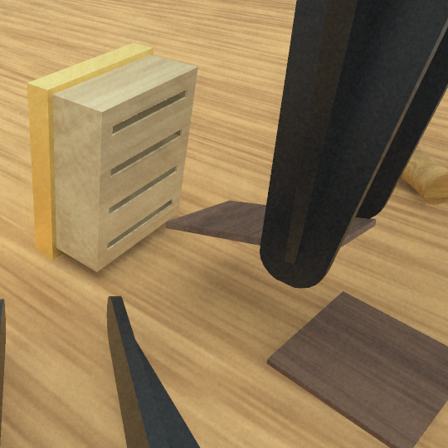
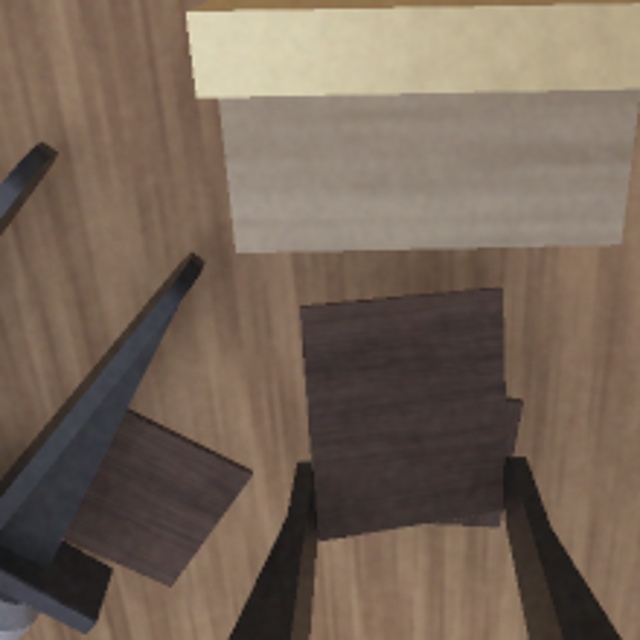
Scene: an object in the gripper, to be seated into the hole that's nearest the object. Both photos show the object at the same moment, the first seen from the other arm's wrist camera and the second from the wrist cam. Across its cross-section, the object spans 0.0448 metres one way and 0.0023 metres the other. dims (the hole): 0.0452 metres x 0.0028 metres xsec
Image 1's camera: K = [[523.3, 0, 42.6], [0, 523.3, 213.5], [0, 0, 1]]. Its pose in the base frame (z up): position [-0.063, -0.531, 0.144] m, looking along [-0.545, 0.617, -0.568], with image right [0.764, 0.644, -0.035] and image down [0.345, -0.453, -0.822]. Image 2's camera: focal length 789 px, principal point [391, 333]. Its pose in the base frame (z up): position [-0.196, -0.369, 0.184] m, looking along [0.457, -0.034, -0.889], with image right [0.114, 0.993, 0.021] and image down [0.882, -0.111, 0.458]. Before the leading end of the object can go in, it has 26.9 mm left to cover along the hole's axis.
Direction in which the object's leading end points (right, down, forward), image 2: [-0.05, -0.98, -0.20]
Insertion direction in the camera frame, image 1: [-0.70, -0.39, 0.60]
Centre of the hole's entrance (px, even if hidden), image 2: [415, 169]
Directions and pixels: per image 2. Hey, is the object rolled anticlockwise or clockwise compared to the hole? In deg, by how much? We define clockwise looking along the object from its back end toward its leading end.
Clockwise, 15°
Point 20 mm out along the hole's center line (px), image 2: [415, 262]
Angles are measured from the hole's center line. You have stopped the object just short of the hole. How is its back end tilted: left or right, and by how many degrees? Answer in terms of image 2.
Right, 2°
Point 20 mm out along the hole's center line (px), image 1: [186, 207]
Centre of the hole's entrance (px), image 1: [145, 189]
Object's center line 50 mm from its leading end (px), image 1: [345, 235]
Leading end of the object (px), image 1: [199, 213]
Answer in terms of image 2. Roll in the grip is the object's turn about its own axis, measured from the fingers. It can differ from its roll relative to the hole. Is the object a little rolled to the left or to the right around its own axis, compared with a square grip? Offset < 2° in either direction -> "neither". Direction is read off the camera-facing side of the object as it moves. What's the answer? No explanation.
Right
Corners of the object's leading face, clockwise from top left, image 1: [165, 221], [229, 200], [228, 205], [165, 228]
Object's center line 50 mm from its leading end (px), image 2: [414, 514]
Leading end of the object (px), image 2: [404, 296]
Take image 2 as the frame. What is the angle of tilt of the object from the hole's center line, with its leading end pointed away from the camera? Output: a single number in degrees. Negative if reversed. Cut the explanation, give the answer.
16
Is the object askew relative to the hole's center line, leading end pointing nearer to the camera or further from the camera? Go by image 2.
Further
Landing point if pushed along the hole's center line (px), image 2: [402, 172]
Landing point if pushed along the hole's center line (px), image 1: [141, 187]
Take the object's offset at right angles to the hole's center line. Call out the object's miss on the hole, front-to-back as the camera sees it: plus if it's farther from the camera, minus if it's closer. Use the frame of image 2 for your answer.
-2.0 mm
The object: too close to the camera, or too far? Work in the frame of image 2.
Too close
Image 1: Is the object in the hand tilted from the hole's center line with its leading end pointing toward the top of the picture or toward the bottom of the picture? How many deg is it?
Down, 14°
